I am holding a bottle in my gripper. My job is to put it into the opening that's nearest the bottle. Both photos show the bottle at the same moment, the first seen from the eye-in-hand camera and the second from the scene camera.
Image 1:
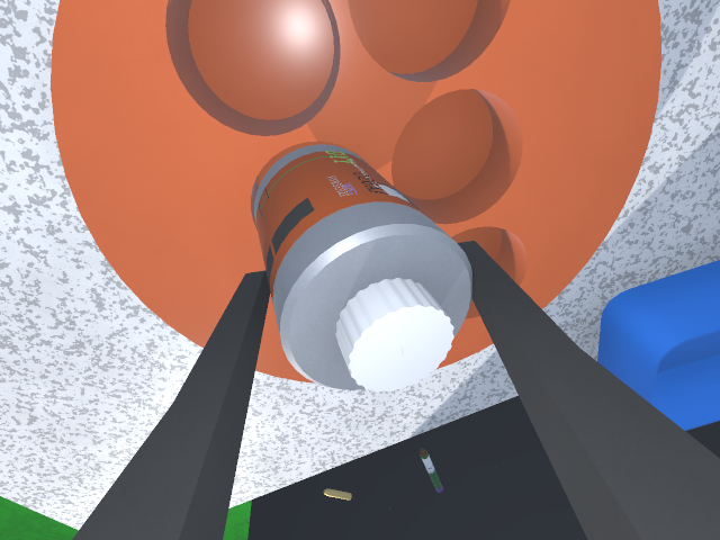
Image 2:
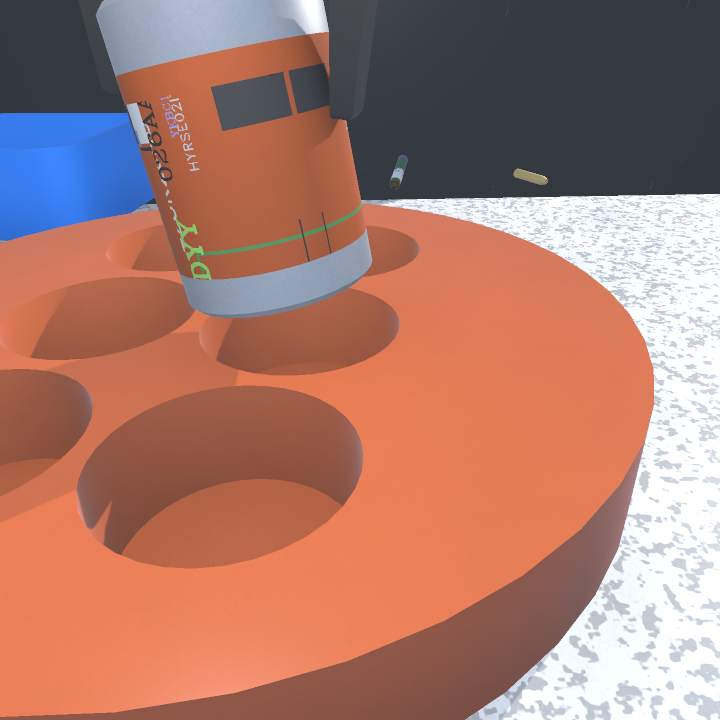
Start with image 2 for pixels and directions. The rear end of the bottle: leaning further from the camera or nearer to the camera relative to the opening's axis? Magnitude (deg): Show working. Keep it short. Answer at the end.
If it were straight, the bottle would be seen about 67° from end-on
It's seen about 73° from end-on
Its rear end leans 73 - 67 = 6° further from the camera, so its leading end points nearer to the camera
Answer: 6° further
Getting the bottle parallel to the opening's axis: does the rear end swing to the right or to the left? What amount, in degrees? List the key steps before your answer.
Leading end at (282, 283)
50 mm back along its center line: (239, 113)
If it were straight, that would be at (266, 112)
The difference has a component of 27.8 px to the left
At about 3.68 px/mm, that's 27.8 / 3.68 = 7.6 mm
Its rear end leans asin(7.6 / 50) = 9° that way, so its leading end points to the right
Answer: 9° right
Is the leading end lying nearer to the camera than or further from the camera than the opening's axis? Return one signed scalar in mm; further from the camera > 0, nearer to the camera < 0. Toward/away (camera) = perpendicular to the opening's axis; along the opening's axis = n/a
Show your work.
Image 2: leading end at (282, 283), opening at (300, 324)
Image 1: leading end at (319, 208), opening at (319, 209)
Let g be the gap along the axis, d the offset away from image 2's camera, and s the offset to the right in image 2
s ≈ -4.5 mm
In image 2 it looks 13.1 mm out along the axis: 0.9 g + 0.44 d + 0.01 s = 13.1
In image 1 it looks -0.2 mm out along the axis: 0.4 g + 0.78 d + 0.48 s = -0.2
Solving: g = 17.9 mm, d = -6.6 mm
Answer: -6.6
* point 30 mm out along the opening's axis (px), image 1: (322, 237)
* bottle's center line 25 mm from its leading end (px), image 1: (333, 232)
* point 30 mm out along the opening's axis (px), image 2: (293, 237)
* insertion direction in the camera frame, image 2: [0.03, 0.87, 0.50]
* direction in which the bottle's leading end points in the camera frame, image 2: [0.19, 0.89, 0.42]
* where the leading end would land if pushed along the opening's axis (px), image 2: (287, 334)
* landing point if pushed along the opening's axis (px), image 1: (318, 193)
